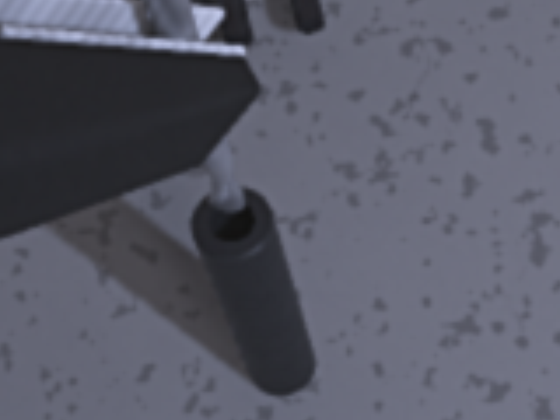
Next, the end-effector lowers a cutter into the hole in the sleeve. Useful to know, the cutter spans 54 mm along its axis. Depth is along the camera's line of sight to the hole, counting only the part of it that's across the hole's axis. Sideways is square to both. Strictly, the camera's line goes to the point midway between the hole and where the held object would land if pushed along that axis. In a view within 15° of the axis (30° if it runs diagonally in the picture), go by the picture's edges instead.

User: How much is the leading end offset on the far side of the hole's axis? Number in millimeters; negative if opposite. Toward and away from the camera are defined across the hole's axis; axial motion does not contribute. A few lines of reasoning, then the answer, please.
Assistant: Leading end at (226, 203), hole at (231, 221)
Gap along the axis ≈ 0.6 mm
Pushed straight in, it lands at (227, 205)
Its miss has a component of 16.2 px away from the camera
Scale that way ≈ 6.97 px/mm
Offset = 16.2 / 6.97 = 2.3 mm
Answer: 2.3
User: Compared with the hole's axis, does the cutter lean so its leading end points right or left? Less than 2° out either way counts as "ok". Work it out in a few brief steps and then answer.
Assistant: Leading end at (226, 203)
30 mm back along its center line: (190, 80)
If it were straight, that would be at (184, 82)
The difference has a component of 5.8 px right
At about 9.12 px/mm, that's 5.8 / 9.12 = 0.6 mm
Its rear end leans asin(0.6 / 30) = 1° that way, so its leading end points left
Answer: ok
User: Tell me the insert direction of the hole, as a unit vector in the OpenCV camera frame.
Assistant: [-0.02, 0.41, 0.91]
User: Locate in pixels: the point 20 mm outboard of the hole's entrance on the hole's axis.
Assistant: (205, 145)
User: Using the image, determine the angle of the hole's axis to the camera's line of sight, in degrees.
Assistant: 28
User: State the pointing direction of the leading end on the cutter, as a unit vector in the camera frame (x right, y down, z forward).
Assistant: [-0.04, 0.41, 0.91]
